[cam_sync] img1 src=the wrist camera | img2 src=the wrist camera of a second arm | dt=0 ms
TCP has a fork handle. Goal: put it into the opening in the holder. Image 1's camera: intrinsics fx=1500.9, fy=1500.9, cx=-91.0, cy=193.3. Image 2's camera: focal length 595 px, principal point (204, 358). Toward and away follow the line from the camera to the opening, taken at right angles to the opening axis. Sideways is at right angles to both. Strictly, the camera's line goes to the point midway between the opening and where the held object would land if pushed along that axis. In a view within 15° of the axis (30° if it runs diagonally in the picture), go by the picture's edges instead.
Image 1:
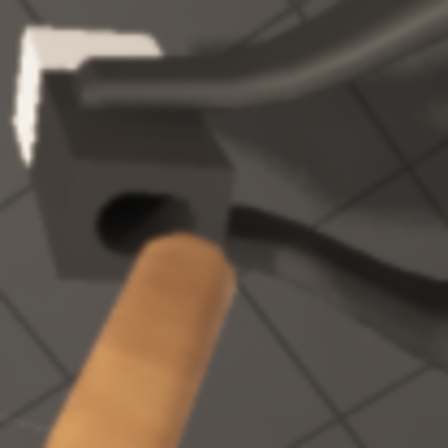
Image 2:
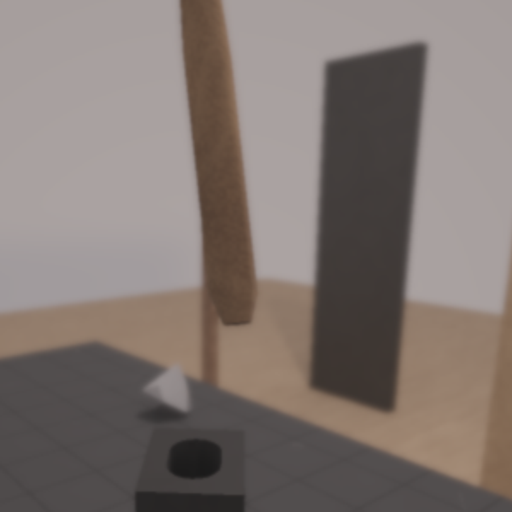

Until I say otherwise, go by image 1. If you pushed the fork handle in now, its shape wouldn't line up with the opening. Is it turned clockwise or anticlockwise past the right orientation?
It's turned clockwise past it.

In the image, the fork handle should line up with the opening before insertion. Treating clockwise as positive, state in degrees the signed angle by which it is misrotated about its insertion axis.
+10°

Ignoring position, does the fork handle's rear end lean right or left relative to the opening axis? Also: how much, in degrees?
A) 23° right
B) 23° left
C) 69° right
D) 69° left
B

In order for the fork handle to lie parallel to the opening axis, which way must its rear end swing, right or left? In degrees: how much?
right, 23°

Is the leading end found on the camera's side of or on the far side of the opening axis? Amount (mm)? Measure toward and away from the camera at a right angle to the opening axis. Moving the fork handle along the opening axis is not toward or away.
camera's side, 4.7 mm

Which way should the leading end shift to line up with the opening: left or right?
left

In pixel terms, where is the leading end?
(195, 253)

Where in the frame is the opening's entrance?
(146, 225)

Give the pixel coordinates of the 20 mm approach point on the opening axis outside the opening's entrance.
(179, 301)

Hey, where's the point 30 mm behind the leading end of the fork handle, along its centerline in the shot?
(121, 425)

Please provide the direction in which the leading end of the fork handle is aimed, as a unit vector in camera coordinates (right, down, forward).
[0.36, -0.44, 0.82]

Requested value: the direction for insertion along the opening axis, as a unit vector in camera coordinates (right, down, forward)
[-0.02, -0.37, 0.93]

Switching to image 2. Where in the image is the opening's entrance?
(194, 457)

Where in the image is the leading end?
(237, 324)

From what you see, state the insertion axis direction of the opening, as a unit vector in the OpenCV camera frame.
[-0.01, 0.93, 0.36]

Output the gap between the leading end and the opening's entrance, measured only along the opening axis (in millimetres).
20.8 mm

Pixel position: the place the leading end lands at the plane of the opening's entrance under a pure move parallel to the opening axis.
(233, 461)

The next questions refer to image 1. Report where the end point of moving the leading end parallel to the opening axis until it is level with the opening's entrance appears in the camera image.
(157, 178)
